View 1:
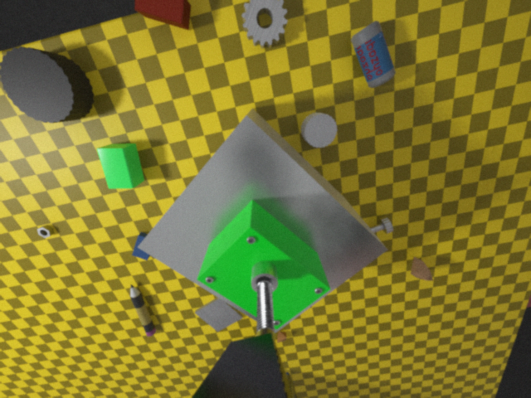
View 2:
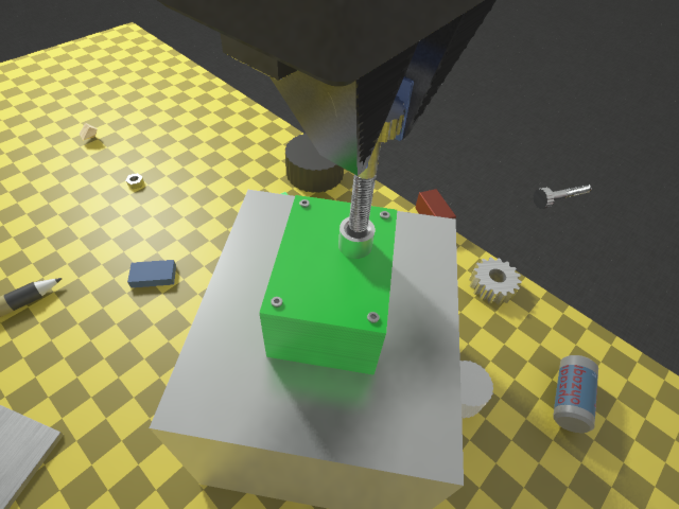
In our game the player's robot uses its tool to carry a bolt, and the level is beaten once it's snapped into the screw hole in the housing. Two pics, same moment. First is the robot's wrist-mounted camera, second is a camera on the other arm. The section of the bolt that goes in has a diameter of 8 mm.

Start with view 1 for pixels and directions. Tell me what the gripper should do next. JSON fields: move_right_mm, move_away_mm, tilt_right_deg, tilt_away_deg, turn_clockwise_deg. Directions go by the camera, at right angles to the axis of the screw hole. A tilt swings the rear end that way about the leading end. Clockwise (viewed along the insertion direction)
{"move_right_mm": 0.0, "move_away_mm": 0.2, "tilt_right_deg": 0, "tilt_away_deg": 0, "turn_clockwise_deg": 0}
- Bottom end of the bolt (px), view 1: (264, 286)
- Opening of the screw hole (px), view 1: (264, 284)
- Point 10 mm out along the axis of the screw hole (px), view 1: (264, 298)
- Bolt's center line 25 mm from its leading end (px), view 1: (265, 327)
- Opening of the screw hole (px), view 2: (357, 228)
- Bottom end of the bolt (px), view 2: (358, 225)
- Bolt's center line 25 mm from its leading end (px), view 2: (364, 178)
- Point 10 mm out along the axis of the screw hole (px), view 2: (359, 211)
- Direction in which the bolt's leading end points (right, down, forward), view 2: [-0.04, 0.62, 0.78]
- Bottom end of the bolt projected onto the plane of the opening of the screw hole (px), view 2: (357, 228)
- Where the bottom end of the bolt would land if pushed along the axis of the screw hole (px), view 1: (264, 283)
